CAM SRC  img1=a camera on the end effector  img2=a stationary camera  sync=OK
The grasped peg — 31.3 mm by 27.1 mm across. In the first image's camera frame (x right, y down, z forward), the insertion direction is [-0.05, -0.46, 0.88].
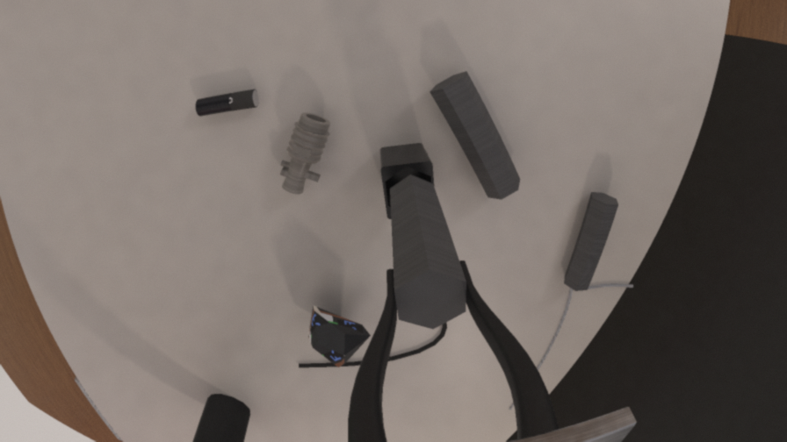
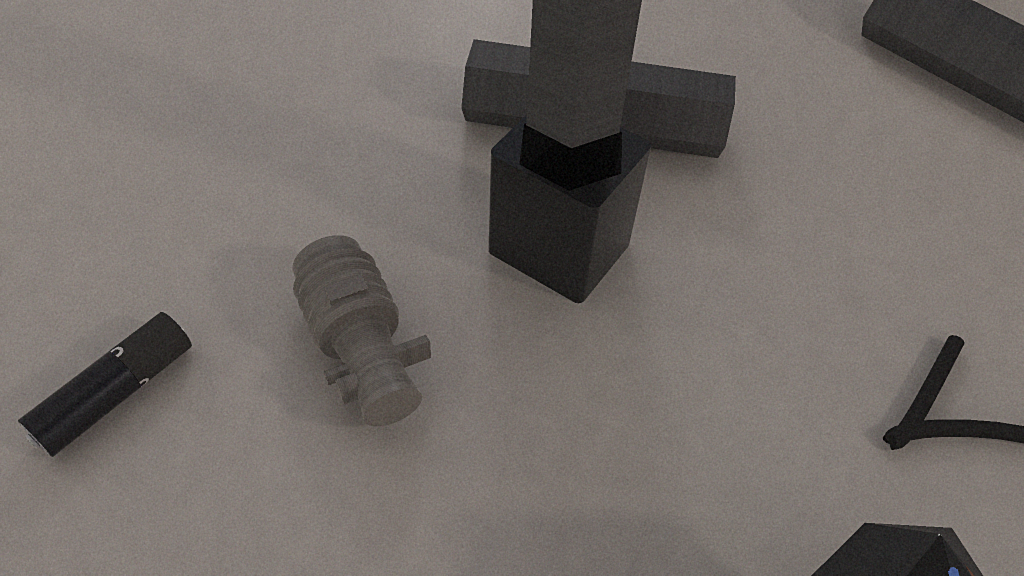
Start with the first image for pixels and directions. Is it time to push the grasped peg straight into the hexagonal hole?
Yes. It's lined up and straight, so guide it straight in.

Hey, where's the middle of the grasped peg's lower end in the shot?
[412, 197]

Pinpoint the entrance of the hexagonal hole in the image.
[409, 191]

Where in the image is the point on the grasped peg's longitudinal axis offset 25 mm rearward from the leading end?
[416, 215]

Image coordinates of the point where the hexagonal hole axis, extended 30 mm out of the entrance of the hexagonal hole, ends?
[413, 210]

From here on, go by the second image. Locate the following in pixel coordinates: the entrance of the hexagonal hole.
[571, 148]

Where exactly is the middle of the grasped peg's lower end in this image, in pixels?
[573, 109]

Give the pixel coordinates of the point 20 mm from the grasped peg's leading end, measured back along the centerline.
[579, 56]

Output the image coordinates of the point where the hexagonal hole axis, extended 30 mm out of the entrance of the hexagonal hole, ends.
[581, 71]

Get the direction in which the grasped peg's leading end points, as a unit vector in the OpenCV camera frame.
[-0.03, 0.58, 0.82]

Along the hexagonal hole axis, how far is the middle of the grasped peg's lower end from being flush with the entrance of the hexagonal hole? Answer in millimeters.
14.1 mm

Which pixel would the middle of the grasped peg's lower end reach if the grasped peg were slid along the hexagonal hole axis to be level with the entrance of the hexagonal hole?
[569, 144]

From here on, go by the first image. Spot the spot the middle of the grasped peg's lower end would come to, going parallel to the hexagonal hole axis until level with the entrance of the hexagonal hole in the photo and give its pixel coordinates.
[410, 189]

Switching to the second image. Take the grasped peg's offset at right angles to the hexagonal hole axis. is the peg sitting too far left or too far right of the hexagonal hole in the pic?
too far left
